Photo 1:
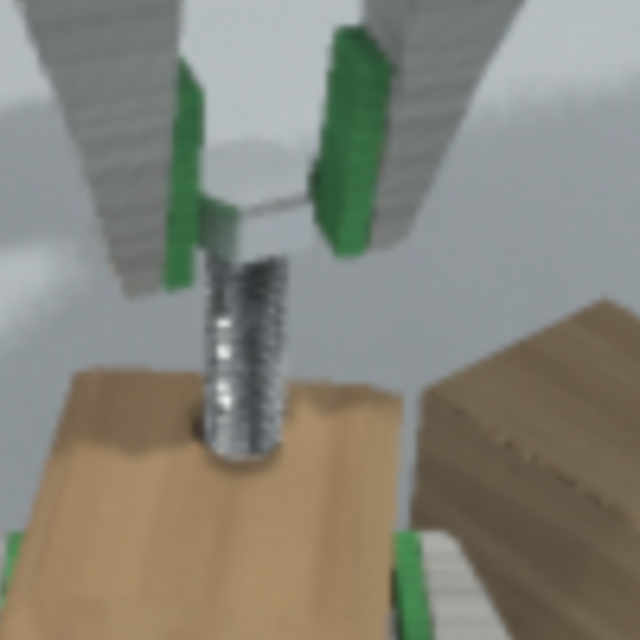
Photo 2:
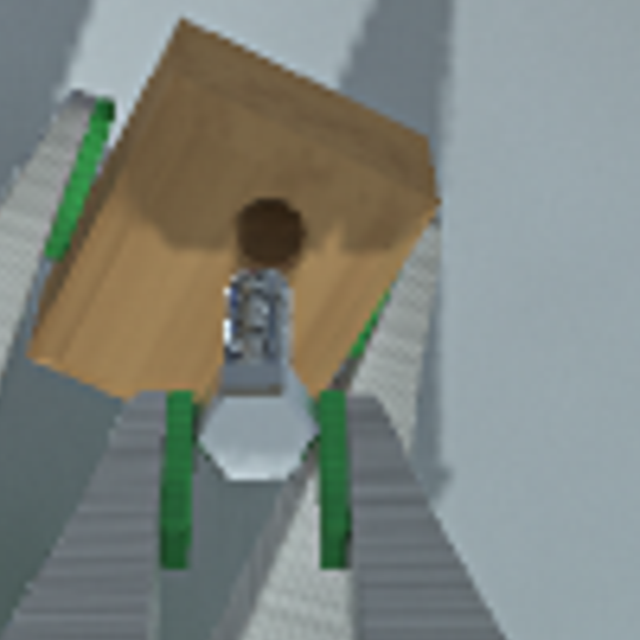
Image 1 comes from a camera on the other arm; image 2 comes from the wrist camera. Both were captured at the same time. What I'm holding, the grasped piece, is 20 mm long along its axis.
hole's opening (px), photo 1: (233, 421)
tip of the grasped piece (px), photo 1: (243, 436)
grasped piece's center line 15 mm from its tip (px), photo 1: (247, 239)
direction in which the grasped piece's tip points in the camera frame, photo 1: [0.00, 0.70, 0.71]
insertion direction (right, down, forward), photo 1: [0.00, 0.73, 0.68]
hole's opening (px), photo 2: (270, 236)
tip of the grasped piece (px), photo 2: (259, 293)
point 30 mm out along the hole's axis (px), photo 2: (271, 445)
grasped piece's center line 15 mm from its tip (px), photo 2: (256, 400)
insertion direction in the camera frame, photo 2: [0.00, -0.56, 0.83]
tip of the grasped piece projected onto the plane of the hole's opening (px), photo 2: (259, 282)
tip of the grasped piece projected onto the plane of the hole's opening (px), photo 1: (243, 460)

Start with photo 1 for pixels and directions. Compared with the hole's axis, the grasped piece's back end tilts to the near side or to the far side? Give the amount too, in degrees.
near side, 2.3°

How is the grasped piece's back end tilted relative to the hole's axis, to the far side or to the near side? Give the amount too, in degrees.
near side, 2.3°

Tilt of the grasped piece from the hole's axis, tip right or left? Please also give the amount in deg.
left, 0.2°

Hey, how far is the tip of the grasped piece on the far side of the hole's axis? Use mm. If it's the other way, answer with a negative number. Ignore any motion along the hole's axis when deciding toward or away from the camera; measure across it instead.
-4.0

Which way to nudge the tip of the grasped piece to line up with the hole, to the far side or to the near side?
far side
